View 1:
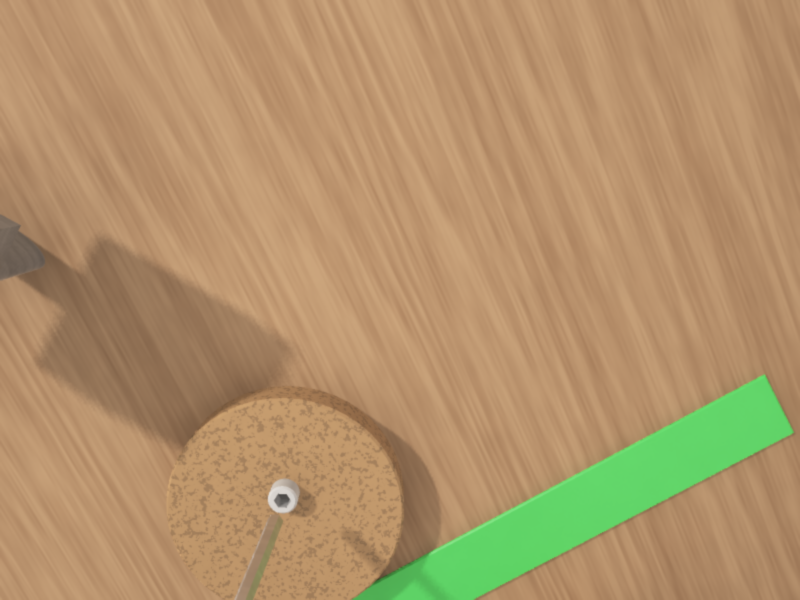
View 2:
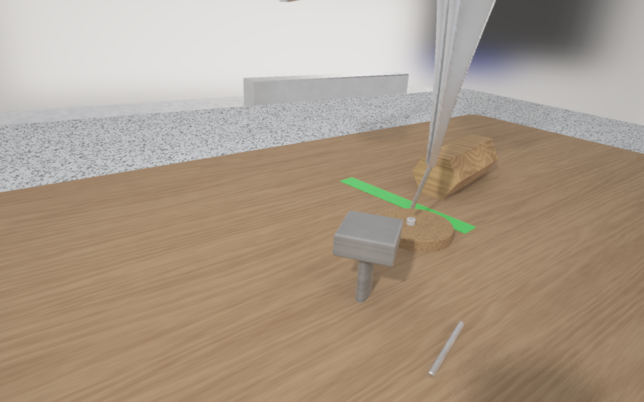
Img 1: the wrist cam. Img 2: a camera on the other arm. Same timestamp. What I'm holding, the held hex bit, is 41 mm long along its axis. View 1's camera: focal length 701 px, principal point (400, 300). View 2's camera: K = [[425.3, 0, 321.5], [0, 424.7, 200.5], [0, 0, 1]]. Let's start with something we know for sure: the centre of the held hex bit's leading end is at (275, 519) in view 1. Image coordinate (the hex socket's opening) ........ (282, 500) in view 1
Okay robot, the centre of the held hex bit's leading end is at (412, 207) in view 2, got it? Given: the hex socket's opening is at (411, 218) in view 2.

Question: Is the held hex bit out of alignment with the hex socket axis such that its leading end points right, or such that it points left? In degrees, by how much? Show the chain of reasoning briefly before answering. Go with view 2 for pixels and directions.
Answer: Leading end at (412, 207)
30 mm back along its center line: (429, 169)
If it were straight, that would be at (418, 166)
The difference has a component of 11.3 px right
At about 1.57 px/mm, that's 11.3 / 1.57 = 7.2 mm
Its tail end leans asin(7.2 / 30) = 14° that way, so its leading end points left
So: left, 14°
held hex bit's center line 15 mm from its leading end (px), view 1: (252, 578)
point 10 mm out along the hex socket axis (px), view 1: (274, 525)
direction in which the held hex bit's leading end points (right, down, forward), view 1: [0.11, -0.40, 0.91]
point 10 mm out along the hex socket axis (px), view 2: (413, 205)
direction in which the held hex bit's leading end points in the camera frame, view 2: [-0.27, 0.85, 0.46]
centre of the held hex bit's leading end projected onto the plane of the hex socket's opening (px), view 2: (410, 218)
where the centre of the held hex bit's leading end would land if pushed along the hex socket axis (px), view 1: (282, 498)
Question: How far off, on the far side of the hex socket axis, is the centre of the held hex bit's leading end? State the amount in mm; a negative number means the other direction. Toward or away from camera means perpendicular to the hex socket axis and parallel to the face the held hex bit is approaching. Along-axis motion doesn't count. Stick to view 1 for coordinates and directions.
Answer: -0.5
